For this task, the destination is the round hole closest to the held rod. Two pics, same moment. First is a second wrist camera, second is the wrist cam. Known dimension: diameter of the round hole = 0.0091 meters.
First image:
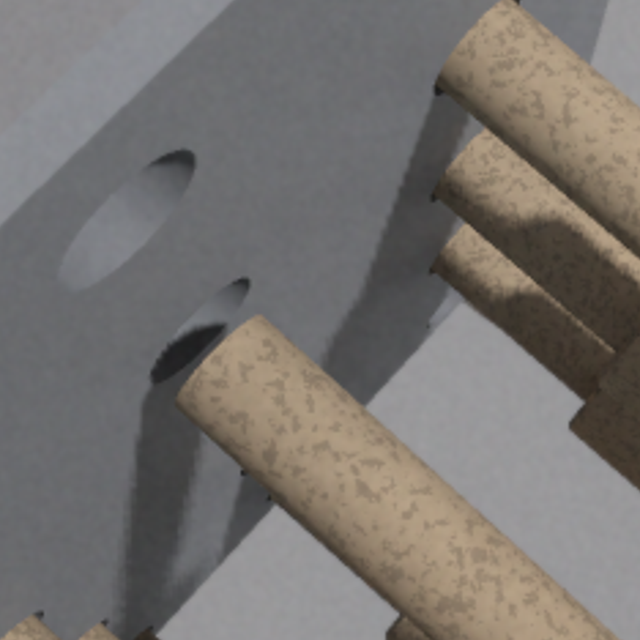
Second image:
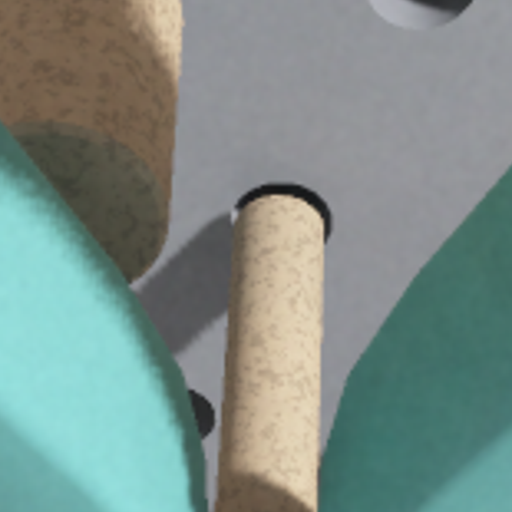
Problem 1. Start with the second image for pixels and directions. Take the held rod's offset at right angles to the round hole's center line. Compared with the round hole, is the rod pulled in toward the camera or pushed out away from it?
Pulled in
